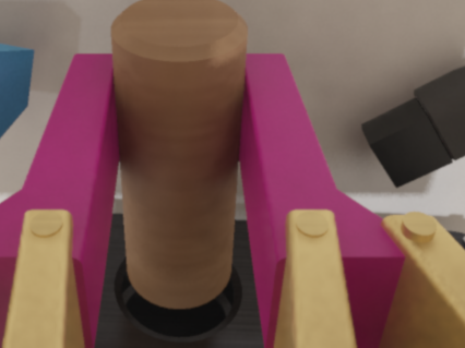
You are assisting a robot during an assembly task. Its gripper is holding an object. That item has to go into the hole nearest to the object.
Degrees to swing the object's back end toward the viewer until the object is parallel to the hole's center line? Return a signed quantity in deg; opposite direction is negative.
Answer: -2

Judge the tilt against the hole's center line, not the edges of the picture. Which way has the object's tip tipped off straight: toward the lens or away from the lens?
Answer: Away from the lens, by 2°.

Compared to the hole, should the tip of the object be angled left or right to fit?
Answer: Left.

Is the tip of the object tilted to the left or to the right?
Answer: The tip is tilted to the right.

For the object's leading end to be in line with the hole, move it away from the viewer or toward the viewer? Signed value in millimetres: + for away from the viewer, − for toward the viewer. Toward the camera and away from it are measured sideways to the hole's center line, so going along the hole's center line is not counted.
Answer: -1.8

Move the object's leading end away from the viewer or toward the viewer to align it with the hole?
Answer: Toward

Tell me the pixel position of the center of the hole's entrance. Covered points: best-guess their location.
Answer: (178, 284)

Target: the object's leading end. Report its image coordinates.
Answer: (179, 269)

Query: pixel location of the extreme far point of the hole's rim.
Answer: (182, 242)

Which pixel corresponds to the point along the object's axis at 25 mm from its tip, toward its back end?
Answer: (179, 199)

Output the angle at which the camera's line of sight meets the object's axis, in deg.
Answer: 40°

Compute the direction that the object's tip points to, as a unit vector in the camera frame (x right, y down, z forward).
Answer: [0.00, 0.85, 0.53]

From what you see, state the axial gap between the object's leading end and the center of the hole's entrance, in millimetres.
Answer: 3.9 mm

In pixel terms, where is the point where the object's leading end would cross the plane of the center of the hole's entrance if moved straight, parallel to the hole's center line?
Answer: (178, 279)
